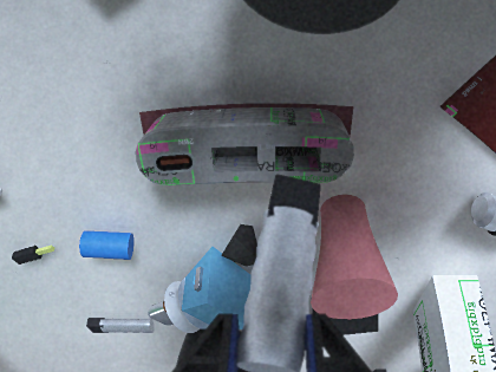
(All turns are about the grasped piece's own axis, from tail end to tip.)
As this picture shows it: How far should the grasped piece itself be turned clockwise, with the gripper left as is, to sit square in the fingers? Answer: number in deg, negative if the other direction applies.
-9
